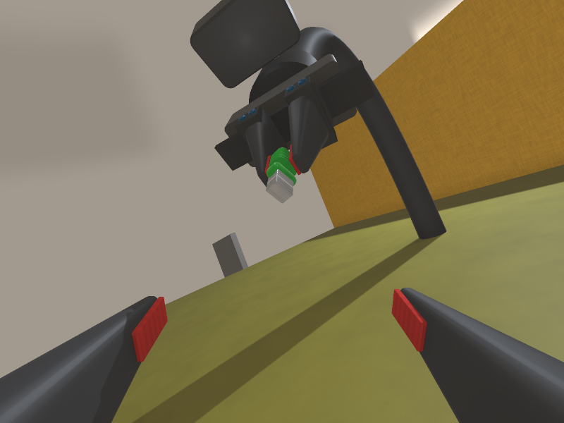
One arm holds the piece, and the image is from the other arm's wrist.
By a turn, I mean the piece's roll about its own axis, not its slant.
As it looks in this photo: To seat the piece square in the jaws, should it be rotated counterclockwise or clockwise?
Clockwise

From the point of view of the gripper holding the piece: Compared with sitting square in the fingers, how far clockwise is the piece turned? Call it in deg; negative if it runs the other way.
17

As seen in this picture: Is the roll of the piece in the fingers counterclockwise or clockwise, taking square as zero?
Counterclockwise
